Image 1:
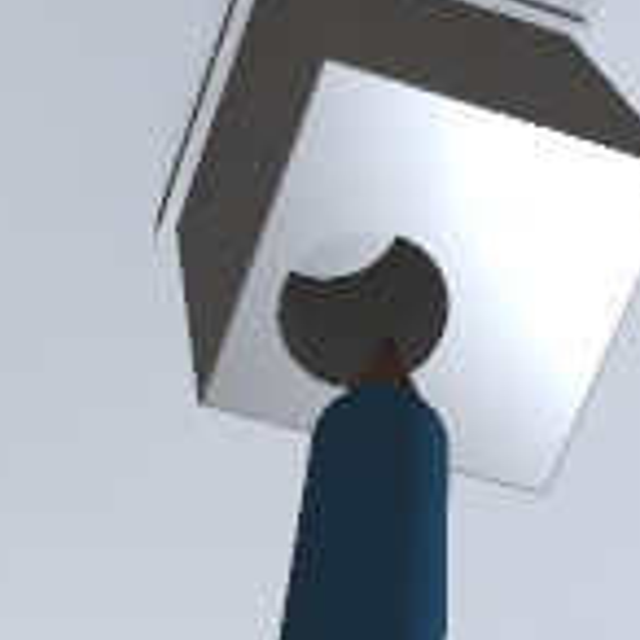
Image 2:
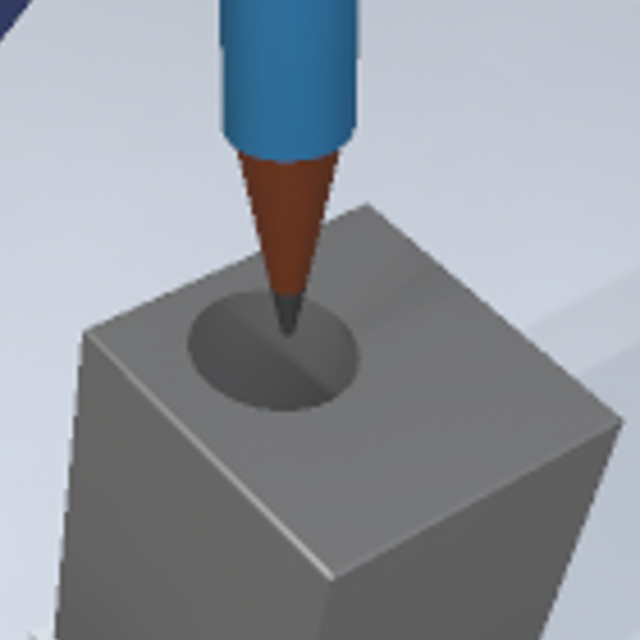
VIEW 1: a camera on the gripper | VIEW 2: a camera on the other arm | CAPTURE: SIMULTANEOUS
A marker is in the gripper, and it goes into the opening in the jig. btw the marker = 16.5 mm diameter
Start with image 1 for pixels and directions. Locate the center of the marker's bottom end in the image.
(388, 343)
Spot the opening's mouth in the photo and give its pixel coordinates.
(363, 311)
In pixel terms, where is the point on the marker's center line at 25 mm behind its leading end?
(381, 423)
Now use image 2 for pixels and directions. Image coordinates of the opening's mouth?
(273, 349)
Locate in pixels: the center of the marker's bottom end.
(288, 333)
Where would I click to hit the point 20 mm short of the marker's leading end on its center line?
(288, 206)
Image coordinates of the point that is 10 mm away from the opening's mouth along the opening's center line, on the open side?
(284, 295)
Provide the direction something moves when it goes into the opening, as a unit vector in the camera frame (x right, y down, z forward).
[-0.07, 0.66, 0.75]
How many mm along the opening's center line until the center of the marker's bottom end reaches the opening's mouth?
6.2 mm
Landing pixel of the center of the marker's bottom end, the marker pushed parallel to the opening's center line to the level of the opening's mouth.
(281, 366)
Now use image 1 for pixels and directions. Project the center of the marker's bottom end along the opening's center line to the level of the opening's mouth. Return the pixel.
(382, 325)
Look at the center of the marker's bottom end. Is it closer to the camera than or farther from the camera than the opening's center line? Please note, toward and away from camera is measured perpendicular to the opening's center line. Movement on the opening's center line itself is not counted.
Farther
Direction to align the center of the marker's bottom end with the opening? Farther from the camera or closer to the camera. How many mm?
2.9 mm closer
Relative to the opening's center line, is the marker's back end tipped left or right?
Left
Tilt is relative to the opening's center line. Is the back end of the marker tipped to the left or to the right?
left
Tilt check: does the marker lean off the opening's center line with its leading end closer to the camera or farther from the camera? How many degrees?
4.7 deg farther
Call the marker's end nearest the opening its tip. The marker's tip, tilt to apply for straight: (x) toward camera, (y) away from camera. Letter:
x
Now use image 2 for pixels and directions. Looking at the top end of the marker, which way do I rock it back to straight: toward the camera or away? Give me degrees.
Toward the camera, 5.6°
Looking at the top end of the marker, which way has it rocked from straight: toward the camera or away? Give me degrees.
Away from the camera, 5.6°
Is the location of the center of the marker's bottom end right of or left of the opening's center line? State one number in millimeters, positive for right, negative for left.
1.5
